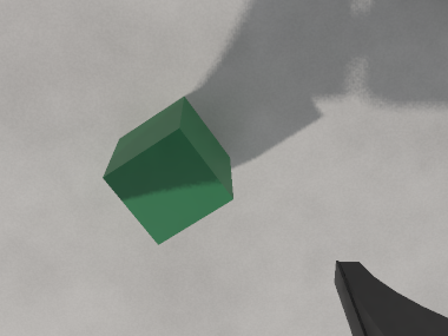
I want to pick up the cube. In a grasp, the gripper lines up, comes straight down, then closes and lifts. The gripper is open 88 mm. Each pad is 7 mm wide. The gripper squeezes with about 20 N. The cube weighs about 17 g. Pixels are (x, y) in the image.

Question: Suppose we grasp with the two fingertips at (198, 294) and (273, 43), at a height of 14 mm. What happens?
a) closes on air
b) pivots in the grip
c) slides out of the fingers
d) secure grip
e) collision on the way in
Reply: c
